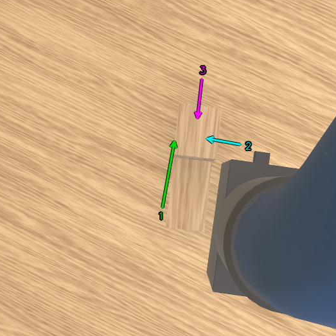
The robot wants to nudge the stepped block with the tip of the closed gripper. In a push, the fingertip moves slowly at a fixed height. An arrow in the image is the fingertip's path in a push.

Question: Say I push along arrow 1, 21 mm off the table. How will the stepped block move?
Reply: It slides, and turns clockwise by about 30° (seen from above).
